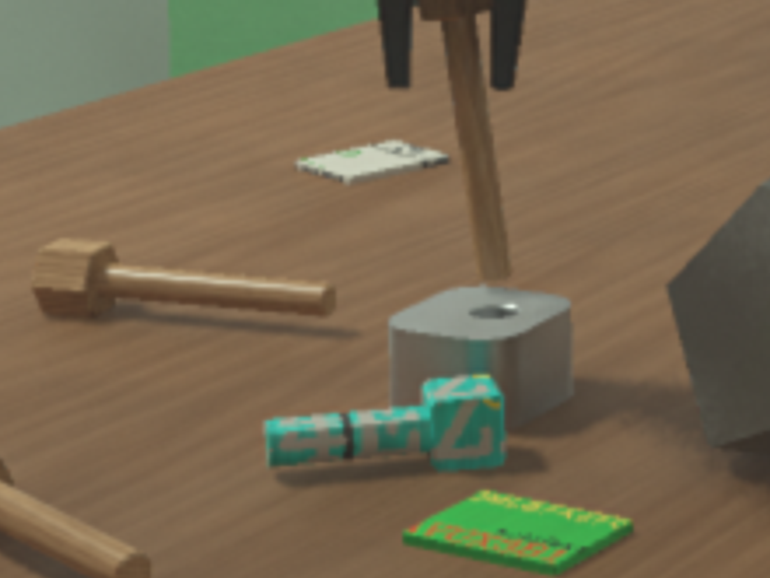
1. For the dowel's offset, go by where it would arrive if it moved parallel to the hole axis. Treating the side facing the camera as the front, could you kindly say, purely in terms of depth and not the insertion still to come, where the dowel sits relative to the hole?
Behind it
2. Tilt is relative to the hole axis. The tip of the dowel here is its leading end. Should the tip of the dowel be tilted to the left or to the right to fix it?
The tip should be tilted to the left.
